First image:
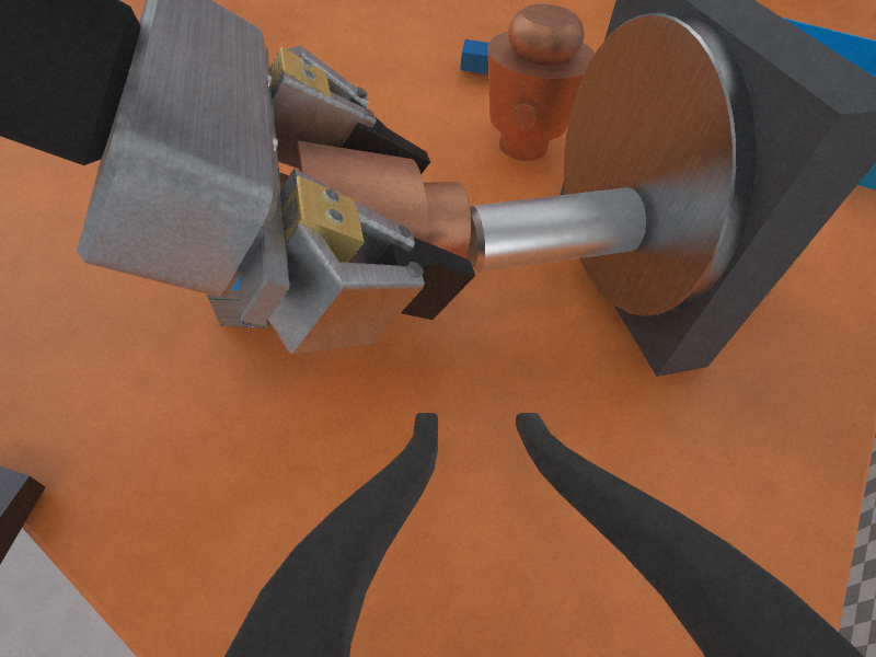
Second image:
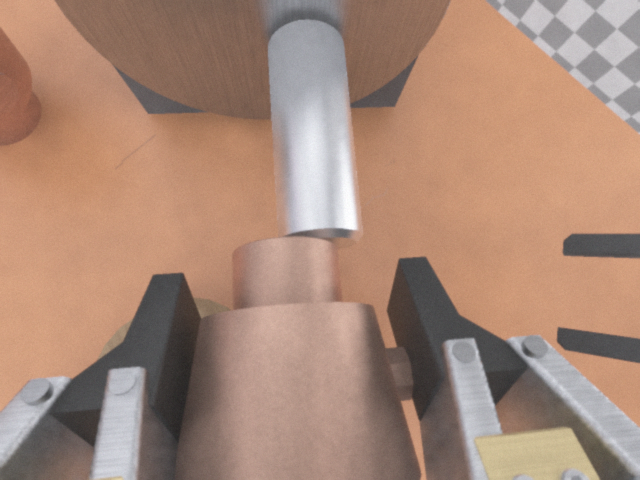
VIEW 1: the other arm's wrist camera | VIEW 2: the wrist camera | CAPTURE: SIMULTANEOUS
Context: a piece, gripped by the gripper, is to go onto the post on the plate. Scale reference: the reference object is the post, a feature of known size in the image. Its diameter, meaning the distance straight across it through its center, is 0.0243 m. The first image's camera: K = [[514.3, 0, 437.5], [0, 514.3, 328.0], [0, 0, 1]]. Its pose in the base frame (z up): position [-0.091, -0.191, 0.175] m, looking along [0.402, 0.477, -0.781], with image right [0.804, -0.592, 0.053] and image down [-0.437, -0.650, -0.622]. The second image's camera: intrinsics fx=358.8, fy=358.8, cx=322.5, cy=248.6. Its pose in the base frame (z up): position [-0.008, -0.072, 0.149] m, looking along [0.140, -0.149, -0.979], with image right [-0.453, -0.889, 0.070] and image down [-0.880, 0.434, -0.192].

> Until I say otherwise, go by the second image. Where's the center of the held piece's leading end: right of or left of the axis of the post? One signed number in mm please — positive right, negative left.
-10.2
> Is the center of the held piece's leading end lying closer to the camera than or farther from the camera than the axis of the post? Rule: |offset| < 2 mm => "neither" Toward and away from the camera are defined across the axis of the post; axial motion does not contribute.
neither
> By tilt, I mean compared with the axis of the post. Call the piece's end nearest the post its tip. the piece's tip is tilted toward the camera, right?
no
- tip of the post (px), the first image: (469, 240)
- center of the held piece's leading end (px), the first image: (458, 222)
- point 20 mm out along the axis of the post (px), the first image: (415, 246)
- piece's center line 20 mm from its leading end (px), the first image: (406, 224)
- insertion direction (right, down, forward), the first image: [0.97, -0.15, 0.19]
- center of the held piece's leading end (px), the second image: (285, 252)
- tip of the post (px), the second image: (321, 245)
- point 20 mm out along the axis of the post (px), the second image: (326, 316)
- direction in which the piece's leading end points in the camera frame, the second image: [-0.08, -0.96, 0.27]
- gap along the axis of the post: 1.4 mm
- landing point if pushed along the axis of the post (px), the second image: (285, 247)
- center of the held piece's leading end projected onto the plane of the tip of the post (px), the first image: (462, 221)
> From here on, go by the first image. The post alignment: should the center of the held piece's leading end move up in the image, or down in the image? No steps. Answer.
down
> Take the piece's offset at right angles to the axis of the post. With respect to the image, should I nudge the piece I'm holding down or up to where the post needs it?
down
